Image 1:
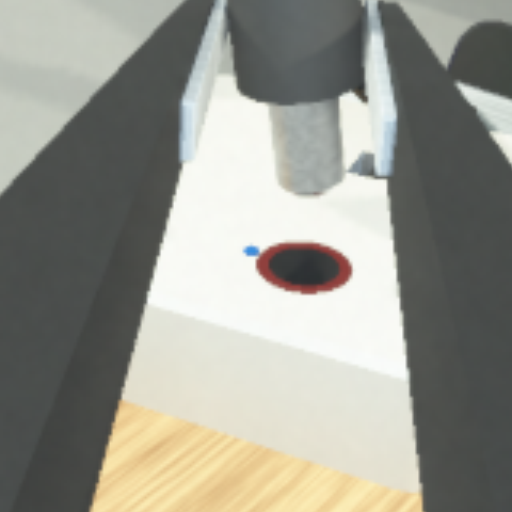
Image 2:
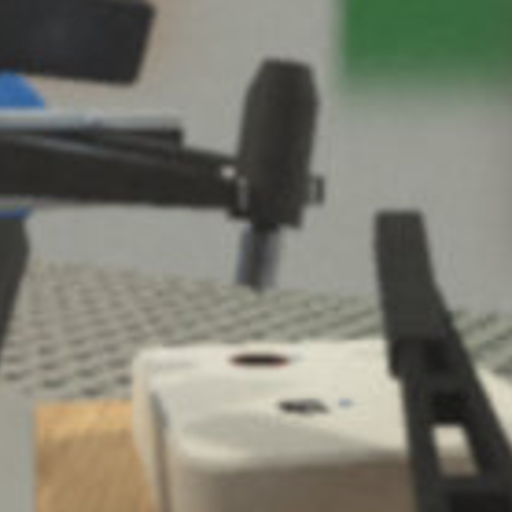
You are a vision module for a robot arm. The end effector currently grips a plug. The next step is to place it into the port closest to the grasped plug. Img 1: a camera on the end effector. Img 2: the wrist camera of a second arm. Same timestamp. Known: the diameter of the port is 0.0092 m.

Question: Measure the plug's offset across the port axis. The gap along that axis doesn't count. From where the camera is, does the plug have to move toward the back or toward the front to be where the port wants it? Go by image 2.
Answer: front
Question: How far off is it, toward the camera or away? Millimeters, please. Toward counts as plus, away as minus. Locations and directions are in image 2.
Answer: -2.2 mm
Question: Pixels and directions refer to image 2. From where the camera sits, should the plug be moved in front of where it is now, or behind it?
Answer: in front
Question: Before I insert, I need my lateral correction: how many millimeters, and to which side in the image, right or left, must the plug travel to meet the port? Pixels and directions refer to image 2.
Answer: 1.4 mm, right
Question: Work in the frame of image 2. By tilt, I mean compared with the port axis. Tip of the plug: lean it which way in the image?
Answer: Right
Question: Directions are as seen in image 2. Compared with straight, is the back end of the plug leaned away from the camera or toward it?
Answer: Away from the camera
